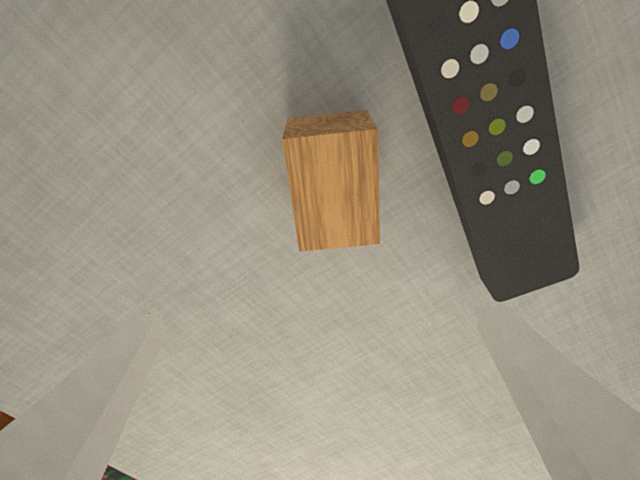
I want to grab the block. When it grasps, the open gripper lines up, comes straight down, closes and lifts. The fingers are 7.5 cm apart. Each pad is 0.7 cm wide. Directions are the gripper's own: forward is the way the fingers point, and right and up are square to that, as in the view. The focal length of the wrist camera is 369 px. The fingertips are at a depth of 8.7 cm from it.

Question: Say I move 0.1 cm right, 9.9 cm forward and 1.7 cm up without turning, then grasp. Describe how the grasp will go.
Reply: It's held firmly, and lifts cleanly.

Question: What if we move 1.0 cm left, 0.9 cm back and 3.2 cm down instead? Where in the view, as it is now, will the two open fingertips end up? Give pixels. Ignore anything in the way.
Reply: (143, 437) and (431, 431)

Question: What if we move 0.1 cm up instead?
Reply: (162, 319) and (480, 312)
